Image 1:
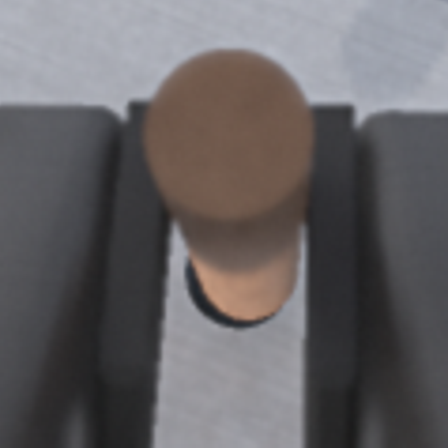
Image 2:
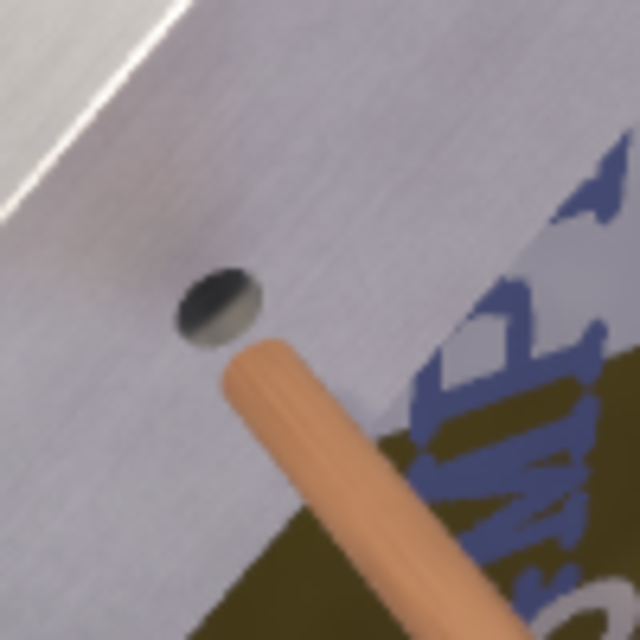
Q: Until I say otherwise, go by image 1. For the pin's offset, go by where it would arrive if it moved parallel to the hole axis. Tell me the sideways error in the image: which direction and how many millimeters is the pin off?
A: Right, 1 mm
